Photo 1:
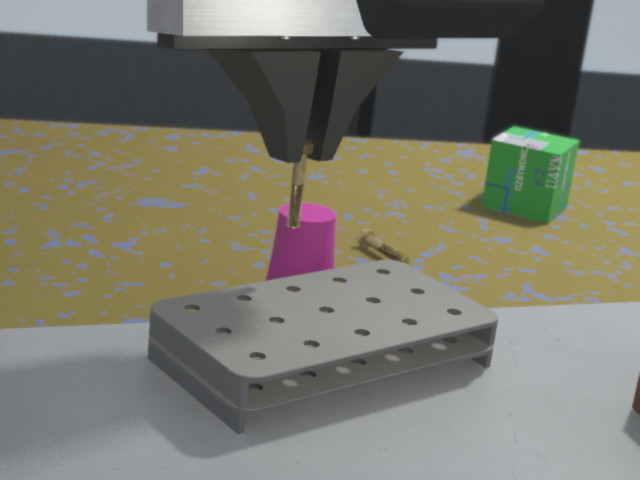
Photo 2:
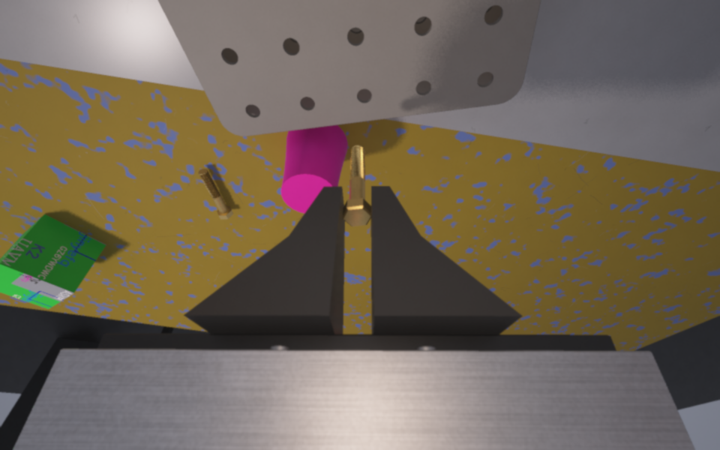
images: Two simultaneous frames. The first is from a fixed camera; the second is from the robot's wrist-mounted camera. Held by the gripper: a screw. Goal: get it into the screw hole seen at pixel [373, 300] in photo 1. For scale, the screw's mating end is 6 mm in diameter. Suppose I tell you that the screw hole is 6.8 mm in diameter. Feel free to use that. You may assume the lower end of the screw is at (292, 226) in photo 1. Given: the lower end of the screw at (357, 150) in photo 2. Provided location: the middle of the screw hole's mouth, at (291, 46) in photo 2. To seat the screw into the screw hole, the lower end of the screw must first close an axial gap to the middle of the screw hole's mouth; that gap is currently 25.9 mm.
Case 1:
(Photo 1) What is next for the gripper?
Swing the screw's rear end 2° away from the camera, pivoting on its tip. Shift the screw 40.1 mm right and 13.4 mm towards the camera. Then slide it straight in.
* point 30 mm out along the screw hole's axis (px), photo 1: (381, 238)
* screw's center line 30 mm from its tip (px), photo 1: (300, 164)
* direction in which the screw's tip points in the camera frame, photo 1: [-0.12, 0.92, 0.38]
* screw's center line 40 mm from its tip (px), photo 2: (357, 216)
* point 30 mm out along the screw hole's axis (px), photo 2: (278, 80)
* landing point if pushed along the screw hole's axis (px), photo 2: (358, 118)
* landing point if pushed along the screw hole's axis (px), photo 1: (287, 278)

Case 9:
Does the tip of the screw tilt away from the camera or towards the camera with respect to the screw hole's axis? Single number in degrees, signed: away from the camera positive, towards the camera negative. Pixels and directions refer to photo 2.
3

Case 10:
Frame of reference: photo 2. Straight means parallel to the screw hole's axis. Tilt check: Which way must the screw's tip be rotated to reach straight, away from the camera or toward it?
The tip must be rotated 3° toward the camera.
